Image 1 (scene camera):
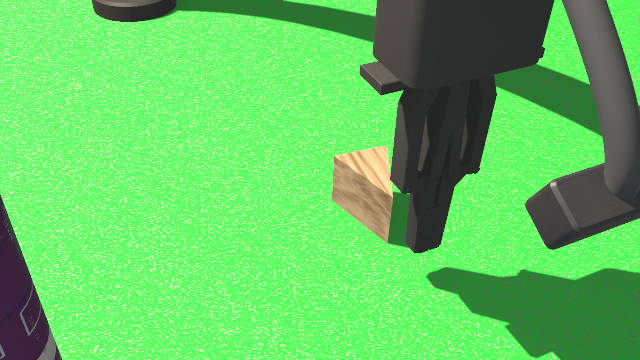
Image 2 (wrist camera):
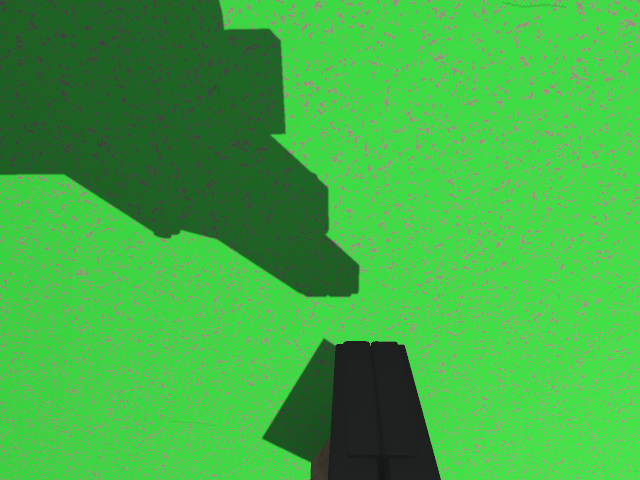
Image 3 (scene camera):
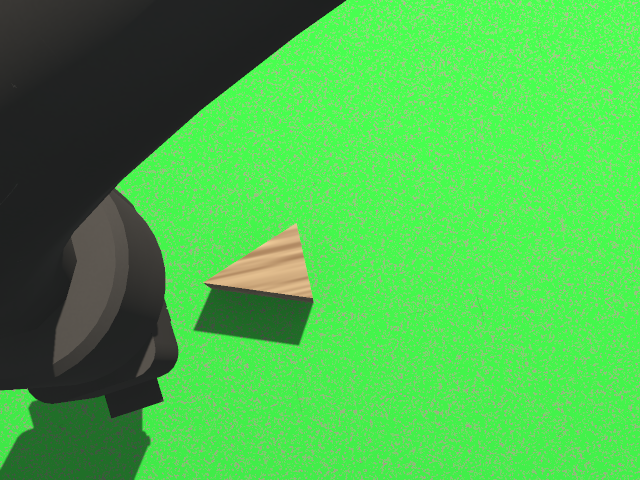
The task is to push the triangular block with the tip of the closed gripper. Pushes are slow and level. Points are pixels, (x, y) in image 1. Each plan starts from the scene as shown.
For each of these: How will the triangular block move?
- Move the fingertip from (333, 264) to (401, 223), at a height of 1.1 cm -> It slides, and turns counterclockwise by about 35° (seen from above).
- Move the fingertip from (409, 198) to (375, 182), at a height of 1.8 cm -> It slides, and turns counterclockwise by about 20° (seen from above).
